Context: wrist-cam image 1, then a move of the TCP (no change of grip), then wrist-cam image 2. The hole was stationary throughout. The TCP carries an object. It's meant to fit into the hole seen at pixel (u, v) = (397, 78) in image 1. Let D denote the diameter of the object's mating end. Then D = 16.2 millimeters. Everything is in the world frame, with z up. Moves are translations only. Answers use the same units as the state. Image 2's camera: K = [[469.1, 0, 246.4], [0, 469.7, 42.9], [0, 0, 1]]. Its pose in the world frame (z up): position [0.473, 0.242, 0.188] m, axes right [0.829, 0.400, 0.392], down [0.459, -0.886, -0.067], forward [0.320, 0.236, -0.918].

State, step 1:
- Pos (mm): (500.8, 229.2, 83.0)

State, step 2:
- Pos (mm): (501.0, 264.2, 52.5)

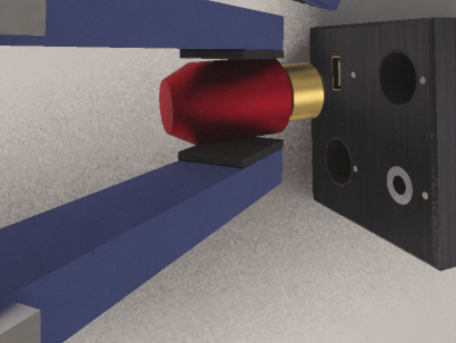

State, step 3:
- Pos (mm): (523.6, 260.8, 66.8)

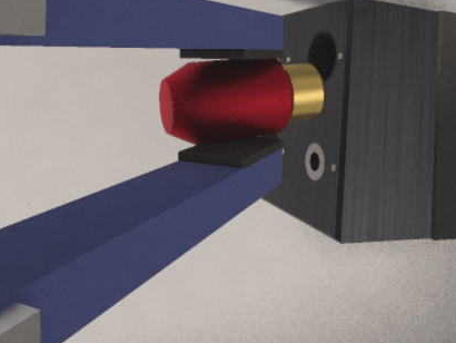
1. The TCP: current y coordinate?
260.8 mm
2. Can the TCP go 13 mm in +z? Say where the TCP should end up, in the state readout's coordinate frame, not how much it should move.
(523.6, 260.8, 79.8)
